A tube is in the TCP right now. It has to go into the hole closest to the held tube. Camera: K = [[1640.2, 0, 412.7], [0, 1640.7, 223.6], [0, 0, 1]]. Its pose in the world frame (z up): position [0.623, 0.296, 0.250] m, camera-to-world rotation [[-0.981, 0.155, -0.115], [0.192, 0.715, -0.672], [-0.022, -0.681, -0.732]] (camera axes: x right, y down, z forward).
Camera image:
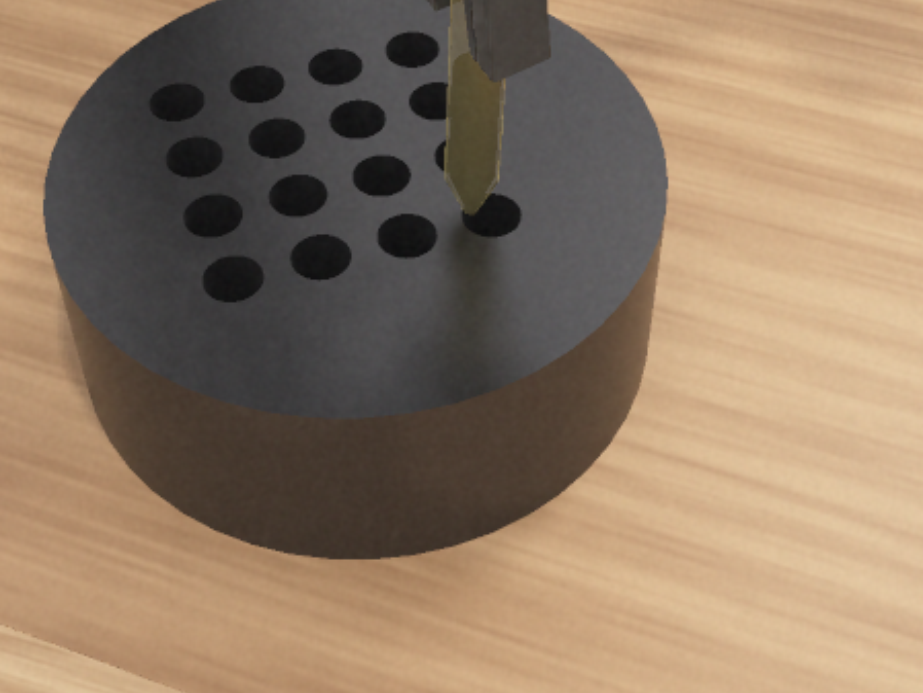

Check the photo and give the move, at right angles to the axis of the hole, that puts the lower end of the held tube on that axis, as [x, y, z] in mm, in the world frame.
[-3.4, 1.8, 0.0]
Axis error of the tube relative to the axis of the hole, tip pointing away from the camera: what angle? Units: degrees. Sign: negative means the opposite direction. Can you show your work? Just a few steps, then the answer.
If it were straight, the tube would be seen about 43° from end-on
It's seen about 44° from end-on
Its rear end leans 44 - 43 = 1° away from the camera, so its tip points towards the camera
So: -1
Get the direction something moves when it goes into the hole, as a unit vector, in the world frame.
[0.00, 0.00, -1.00]
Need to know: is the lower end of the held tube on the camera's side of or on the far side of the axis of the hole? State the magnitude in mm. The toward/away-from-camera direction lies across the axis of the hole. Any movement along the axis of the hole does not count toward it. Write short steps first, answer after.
Tip at [470, 210], hole at [491, 215]
Gap along the axis ≈ 0.2 mm
Pushed straight in, it lands at [470, 210]
Its miss has a component of 4.0 px away from the camera
Scale that way ≈ 4.16 px/mm
Offset = 4.0 / 4.16 = 1.0 mm
So: 1.0 mm to the far side
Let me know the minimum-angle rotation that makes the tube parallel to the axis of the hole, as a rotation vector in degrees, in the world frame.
[-1, 2, 0]
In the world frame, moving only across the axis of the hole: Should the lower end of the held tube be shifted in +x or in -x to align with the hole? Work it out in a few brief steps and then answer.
Move right ≈ 3.7 mm, along [-0.97, 0.23, 0.00]
Move away from the camera ≈ -1.0 mm, along [-0.23, -0.97, 0.00]
x: 3.7 × -0.97 + -1.0 × -0.23 = -3.4 mm
So: -x
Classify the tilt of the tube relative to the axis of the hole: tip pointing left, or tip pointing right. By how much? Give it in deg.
2 deg left
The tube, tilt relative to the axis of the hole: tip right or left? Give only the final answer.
Left
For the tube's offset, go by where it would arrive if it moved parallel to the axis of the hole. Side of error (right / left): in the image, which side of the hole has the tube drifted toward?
Left
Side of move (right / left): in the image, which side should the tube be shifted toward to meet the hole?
Right
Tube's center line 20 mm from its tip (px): [474, 125]
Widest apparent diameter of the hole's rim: 60 px
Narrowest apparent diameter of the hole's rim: 44 px
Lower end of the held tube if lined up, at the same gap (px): [491, 214]
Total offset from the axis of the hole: 3.9 mm
